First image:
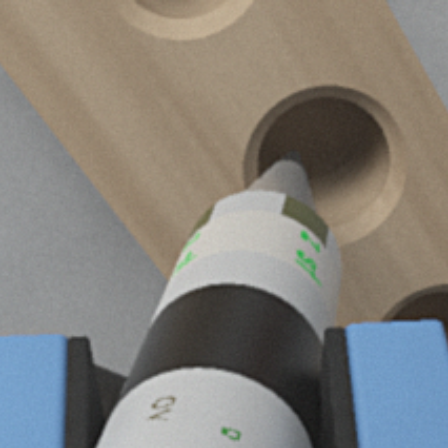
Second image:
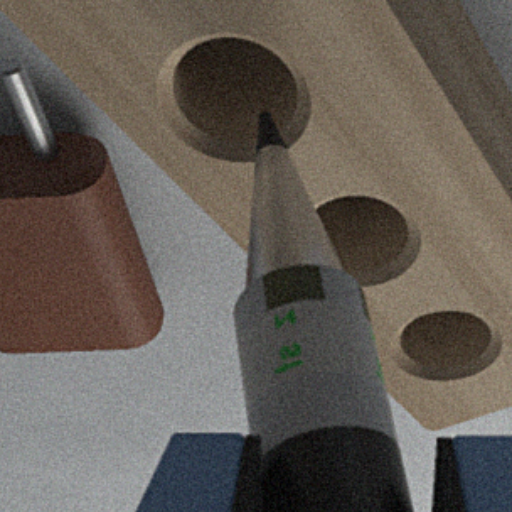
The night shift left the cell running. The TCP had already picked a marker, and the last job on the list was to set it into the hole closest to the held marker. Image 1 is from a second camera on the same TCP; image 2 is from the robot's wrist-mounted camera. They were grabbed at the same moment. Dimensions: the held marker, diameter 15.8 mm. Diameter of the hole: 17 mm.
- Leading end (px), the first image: [293, 156]
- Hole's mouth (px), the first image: [325, 170]
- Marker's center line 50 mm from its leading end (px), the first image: [243, 336]
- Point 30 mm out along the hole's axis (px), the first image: [354, 266]
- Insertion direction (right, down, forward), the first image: [-0.05, -0.57, 0.82]
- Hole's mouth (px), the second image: [234, 102]
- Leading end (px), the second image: [265, 115]
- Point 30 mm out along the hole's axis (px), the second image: [217, 268]
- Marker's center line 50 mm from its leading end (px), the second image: [319, 417]
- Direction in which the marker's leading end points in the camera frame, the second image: [-0.18, -0.85, 0.50]
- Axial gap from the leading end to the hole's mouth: 0.3 mm
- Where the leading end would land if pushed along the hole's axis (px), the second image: [265, 114]
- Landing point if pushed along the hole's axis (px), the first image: [293, 156]
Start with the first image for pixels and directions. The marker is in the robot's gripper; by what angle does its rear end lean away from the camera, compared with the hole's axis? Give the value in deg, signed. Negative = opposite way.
-3
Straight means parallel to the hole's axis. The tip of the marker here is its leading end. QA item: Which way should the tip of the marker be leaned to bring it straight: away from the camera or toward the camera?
The tip should be leaned 3° toward the camera.
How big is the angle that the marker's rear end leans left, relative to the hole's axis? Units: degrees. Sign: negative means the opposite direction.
9
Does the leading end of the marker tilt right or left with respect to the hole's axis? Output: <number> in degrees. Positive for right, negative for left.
9
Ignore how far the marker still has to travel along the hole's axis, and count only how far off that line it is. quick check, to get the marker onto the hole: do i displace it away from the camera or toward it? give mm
away from the camera, 2.9 mm
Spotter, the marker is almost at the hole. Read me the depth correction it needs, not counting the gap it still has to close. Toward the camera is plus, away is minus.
-2.9 mm
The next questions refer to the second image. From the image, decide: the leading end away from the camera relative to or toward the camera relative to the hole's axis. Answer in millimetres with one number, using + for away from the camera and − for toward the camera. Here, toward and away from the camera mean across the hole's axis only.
1.3
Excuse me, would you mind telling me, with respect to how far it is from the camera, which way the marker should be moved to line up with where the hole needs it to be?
Nearer the camera
